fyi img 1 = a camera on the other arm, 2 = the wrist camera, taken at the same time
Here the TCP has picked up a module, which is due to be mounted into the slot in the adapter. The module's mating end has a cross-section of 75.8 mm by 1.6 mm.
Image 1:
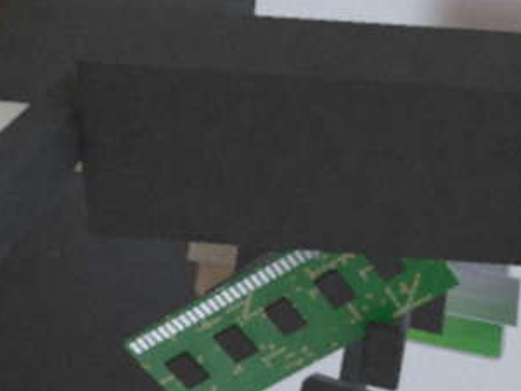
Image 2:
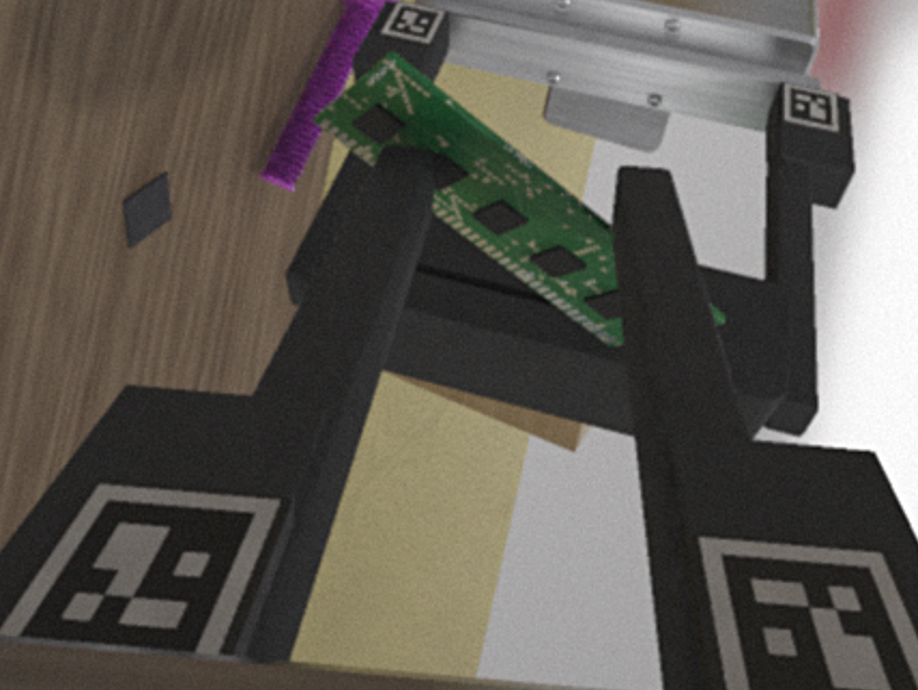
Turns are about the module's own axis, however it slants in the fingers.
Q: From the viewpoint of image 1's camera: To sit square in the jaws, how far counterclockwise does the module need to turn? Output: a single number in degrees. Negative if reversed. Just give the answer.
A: -21
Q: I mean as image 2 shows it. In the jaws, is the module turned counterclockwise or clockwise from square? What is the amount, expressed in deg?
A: Clockwise, 21 degrees
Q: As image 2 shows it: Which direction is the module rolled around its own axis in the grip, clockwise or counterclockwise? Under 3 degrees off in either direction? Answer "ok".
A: Clockwise
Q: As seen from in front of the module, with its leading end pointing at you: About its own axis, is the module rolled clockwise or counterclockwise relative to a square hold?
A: Counterclockwise
